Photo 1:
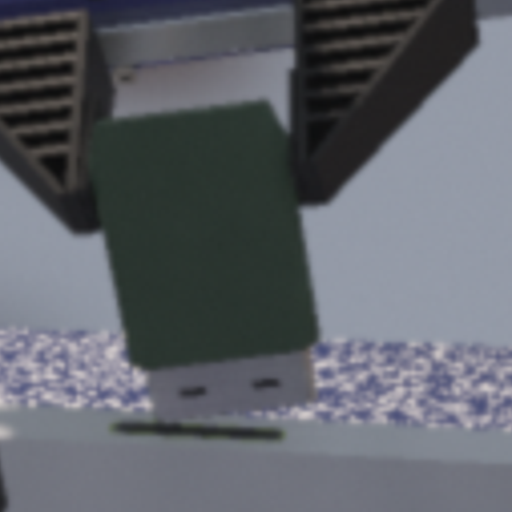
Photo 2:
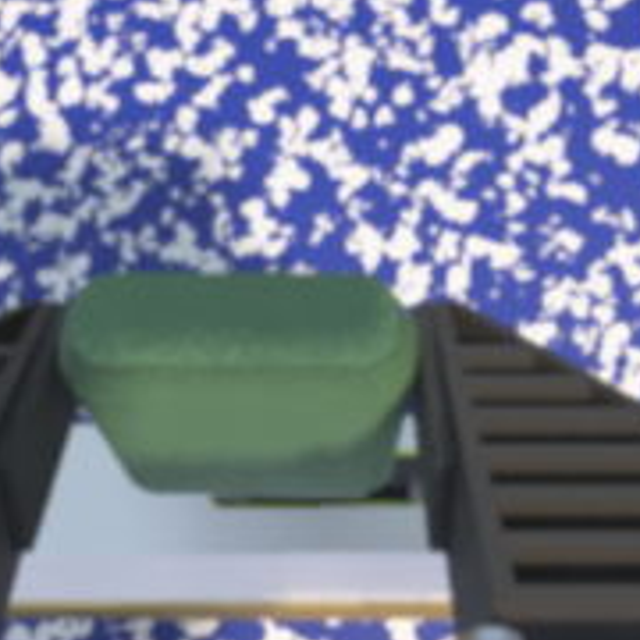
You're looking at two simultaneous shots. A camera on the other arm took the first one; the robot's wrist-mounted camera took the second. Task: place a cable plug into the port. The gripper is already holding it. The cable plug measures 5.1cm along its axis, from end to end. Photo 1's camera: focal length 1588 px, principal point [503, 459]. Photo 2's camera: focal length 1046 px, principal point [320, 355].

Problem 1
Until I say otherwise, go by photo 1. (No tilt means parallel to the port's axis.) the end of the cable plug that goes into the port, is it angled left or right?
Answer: right

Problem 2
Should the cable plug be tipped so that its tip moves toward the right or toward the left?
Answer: Its tip should move toward the left.

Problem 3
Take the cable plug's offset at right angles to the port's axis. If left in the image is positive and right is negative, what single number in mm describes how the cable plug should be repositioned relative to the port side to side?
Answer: +7 mm

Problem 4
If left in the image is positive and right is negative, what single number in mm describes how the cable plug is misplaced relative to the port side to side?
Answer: -7 mm
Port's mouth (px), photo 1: [198, 431]
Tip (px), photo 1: [236, 409]
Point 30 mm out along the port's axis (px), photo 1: [196, 261]
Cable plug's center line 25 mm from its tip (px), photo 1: [210, 268]
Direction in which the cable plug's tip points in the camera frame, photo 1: [0.12, 0.94, 0.32]
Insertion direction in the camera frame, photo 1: [-0.05, 0.94, 0.32]
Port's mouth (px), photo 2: [318, 479]
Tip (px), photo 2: [263, 476]
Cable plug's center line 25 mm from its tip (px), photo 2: [252, 415]
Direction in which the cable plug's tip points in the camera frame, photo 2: [0.00, 0.38, 0.93]
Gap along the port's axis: 4 mm
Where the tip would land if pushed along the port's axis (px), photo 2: [270, 484]
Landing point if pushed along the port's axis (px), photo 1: [236, 432]
